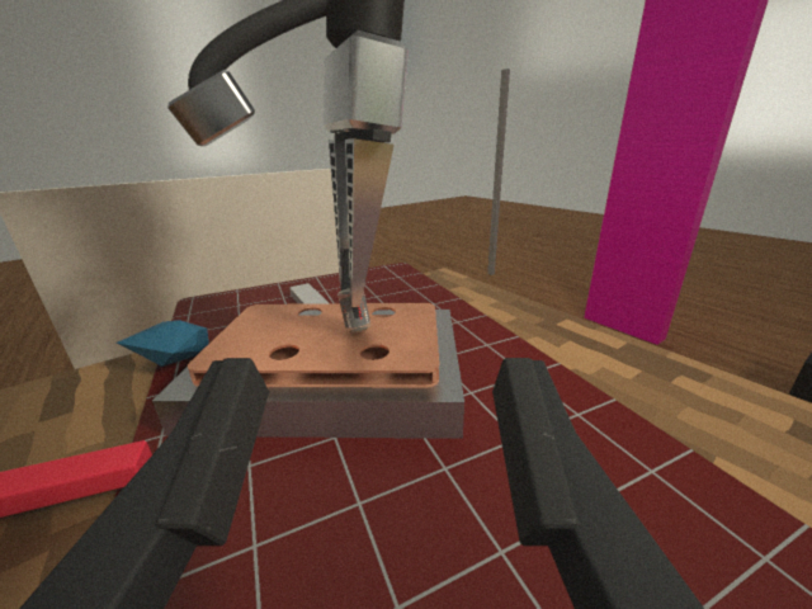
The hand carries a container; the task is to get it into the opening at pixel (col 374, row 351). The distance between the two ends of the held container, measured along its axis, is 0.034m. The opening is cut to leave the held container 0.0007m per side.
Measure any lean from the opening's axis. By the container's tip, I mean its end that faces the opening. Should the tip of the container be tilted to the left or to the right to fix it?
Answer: The tip should be tilted to the left.
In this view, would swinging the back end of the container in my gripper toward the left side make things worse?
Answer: Yes
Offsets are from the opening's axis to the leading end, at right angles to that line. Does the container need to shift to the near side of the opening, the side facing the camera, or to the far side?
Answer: near
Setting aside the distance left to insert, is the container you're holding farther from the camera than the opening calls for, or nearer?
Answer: Farther
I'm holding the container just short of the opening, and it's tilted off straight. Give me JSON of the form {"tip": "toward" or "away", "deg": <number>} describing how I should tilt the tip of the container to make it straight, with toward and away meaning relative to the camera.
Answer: {"tip": "away", "deg": 13.7}
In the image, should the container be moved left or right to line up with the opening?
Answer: Right
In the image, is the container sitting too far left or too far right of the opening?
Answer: Left
